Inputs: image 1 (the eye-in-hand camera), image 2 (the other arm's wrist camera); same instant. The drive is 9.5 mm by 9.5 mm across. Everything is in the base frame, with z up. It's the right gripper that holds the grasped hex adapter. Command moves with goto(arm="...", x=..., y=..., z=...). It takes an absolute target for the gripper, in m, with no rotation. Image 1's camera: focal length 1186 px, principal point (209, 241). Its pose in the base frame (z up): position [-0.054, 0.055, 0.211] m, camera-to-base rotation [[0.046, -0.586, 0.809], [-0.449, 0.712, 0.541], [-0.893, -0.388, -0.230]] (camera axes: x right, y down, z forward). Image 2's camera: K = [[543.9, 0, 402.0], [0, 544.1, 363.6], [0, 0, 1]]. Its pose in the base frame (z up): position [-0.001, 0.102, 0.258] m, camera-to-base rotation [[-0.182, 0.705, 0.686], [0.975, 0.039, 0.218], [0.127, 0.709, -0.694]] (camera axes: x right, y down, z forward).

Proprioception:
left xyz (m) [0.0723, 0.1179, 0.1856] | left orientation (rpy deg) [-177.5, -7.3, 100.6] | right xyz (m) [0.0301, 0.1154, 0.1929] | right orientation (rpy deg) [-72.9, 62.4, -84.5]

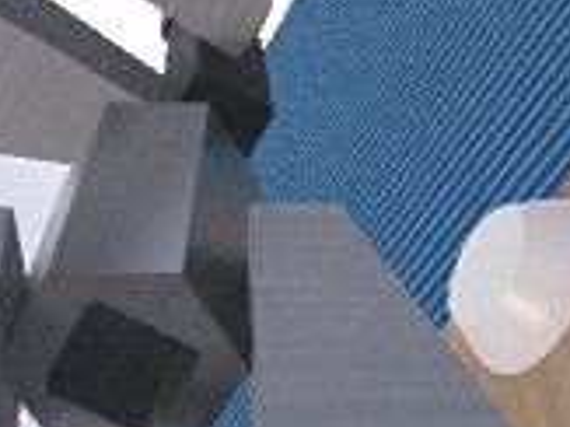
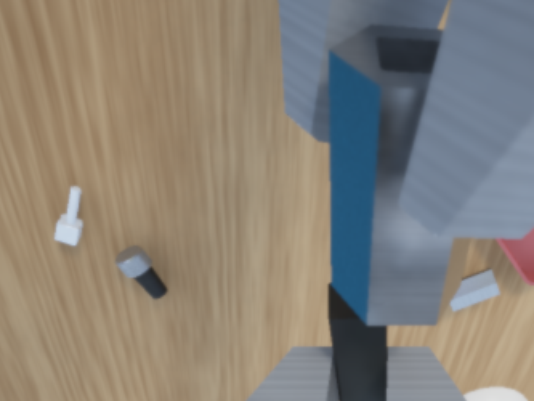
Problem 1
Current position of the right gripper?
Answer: [0.0301, 0.1154, 0.1929]

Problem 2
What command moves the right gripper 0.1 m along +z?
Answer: goto(arm="right", x=0.0301, y=0.1154, z=0.2929)

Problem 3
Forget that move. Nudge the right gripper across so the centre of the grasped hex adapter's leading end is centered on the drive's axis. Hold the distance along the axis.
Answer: goto(arm="right", x=0.0312, y=0.1091, z=0.1898)
